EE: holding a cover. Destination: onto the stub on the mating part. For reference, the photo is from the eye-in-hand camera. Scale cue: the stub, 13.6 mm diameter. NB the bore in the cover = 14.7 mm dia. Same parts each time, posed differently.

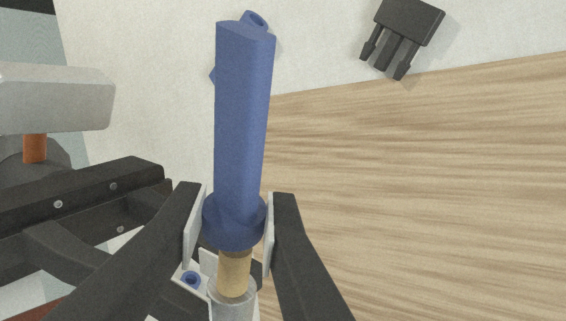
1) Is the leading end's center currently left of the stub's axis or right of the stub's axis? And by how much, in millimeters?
Left, 1.8 mm
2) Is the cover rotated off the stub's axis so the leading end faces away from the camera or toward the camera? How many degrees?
Away, 9 degrees
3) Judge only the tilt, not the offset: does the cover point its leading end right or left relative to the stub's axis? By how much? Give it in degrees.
Right, 1 degree
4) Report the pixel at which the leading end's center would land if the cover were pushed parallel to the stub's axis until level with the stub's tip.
[231, 246]
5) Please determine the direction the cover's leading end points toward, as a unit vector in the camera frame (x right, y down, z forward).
[-0.12, 0.82, 0.56]

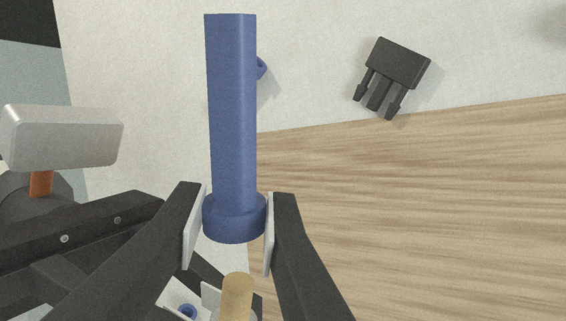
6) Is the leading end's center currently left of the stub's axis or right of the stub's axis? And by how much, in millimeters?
Left, 4.2 mm
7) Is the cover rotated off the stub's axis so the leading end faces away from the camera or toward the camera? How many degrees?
Toward, 1 degree
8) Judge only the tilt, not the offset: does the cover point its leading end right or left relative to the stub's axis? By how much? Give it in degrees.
Right, 7 degrees
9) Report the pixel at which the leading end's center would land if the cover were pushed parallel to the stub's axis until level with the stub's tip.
[227, 287]
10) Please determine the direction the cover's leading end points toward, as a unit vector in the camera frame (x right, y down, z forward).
[-0.02, 0.94, 0.34]

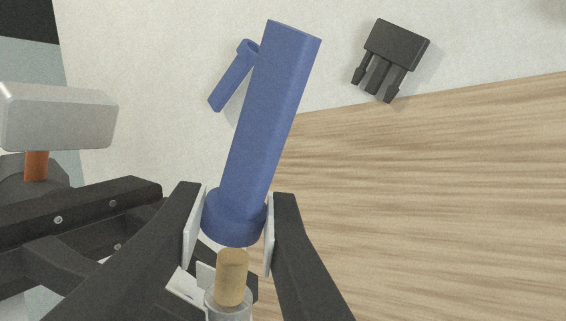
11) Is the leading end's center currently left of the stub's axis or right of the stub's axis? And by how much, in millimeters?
Left, 2.5 mm
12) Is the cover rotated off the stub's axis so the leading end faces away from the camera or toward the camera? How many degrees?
Away, 4 degrees
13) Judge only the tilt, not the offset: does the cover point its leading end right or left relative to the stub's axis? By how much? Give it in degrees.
Left, 10 degrees
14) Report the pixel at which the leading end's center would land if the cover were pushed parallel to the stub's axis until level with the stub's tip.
[226, 262]
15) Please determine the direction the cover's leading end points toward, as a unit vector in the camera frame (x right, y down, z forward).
[-0.31, 0.87, 0.39]

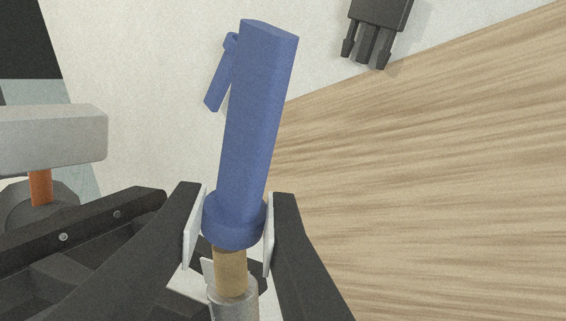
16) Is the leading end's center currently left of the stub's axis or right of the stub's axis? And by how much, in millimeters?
Right, 1.8 mm
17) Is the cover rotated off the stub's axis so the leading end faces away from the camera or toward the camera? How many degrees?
Away, 12 degrees
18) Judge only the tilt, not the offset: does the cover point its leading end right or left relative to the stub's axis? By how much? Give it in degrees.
Left, 11 degrees
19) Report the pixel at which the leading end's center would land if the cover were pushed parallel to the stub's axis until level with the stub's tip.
[233, 243]
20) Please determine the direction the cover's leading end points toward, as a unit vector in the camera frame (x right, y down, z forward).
[-0.21, 0.84, 0.50]

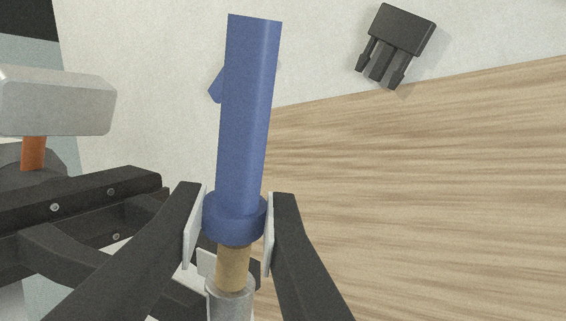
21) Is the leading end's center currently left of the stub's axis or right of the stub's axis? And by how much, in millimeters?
Left, 1.4 mm
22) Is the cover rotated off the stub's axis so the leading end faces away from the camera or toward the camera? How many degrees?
Away, 1 degree
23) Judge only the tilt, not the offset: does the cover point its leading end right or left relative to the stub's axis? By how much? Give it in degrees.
0 degrees
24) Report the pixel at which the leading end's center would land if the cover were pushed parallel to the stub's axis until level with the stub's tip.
[231, 242]
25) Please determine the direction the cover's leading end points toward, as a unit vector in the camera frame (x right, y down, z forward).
[-0.14, 0.92, 0.37]

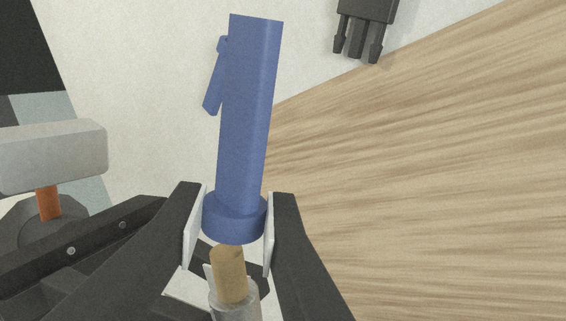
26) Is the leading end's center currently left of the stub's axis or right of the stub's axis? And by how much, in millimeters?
Right, 4.2 mm
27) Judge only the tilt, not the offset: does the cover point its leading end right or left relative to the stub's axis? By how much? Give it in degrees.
Left, 13 degrees
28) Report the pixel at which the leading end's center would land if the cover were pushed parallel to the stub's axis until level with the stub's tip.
[237, 252]
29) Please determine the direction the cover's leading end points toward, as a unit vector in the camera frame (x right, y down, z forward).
[-0.15, 0.92, 0.36]
